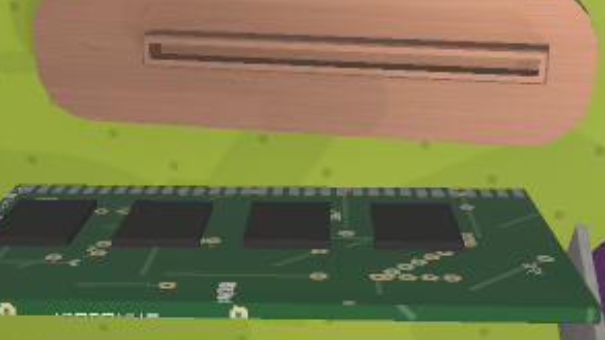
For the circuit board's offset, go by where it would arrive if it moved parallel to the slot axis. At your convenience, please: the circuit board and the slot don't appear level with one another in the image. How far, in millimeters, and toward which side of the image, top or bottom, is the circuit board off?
Toward the bottom, 9.2 mm
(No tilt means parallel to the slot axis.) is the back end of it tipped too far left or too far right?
right
